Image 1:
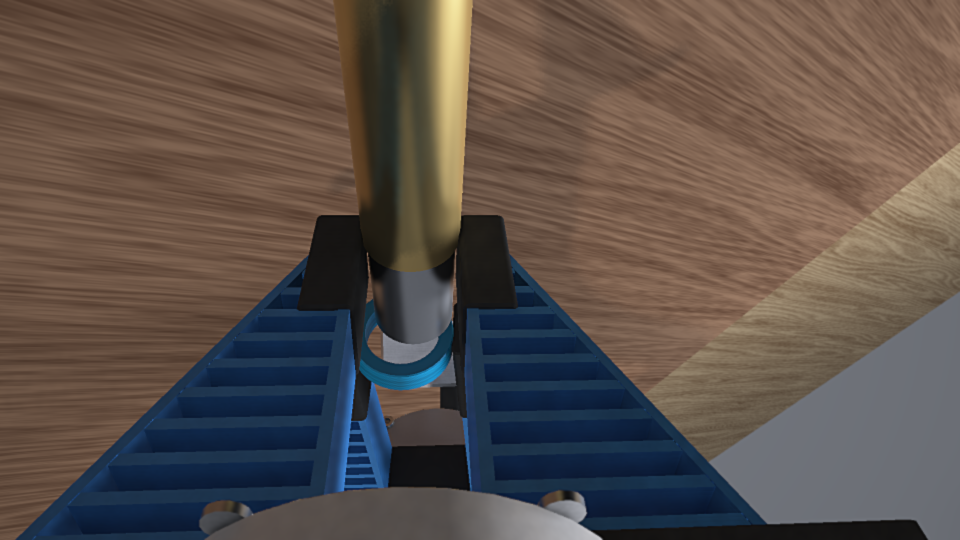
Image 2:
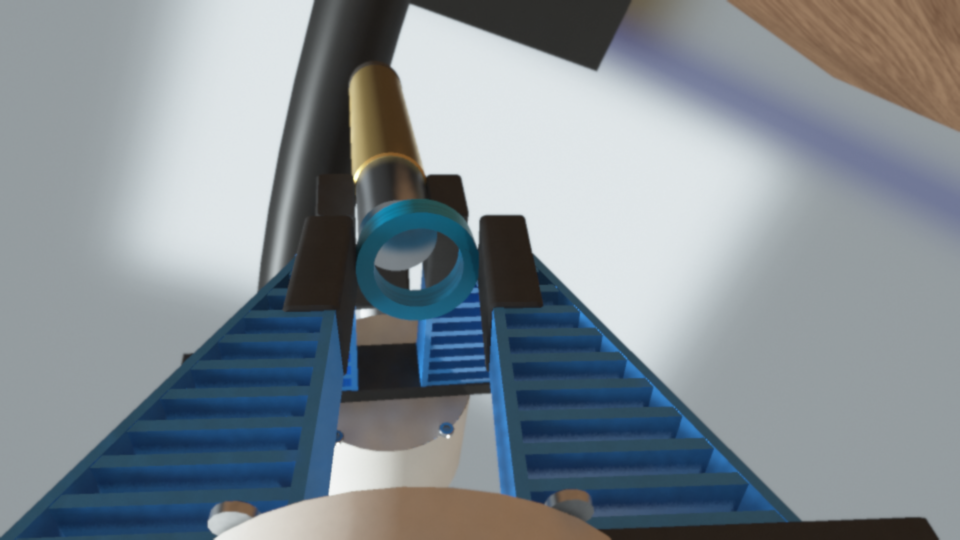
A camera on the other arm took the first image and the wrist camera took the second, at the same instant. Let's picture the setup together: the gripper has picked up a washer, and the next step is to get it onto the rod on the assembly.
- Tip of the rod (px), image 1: (413,311)
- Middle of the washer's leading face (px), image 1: (402,331)
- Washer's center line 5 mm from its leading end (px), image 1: (403,341)
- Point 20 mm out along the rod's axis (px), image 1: (415,354)
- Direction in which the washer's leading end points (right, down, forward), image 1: [0.06, -0.61, -0.79]
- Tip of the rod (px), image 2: (397,236)
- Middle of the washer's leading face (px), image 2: (416,252)
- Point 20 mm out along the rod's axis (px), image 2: (404,281)
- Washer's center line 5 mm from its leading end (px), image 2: (418,264)
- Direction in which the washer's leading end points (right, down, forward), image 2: [-0.17, -0.50, 0.85]
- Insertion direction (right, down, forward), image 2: [-0.17, -0.50, 0.85]
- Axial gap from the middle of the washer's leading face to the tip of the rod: 12 mm
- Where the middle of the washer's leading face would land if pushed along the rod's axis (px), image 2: (411,228)
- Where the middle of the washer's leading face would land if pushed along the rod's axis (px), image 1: (400,304)
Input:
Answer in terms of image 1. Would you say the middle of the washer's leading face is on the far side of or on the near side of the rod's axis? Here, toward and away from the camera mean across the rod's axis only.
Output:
Far side
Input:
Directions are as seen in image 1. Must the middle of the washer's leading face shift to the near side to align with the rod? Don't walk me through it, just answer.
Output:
Yes
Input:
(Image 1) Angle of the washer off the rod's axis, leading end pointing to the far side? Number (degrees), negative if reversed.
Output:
0
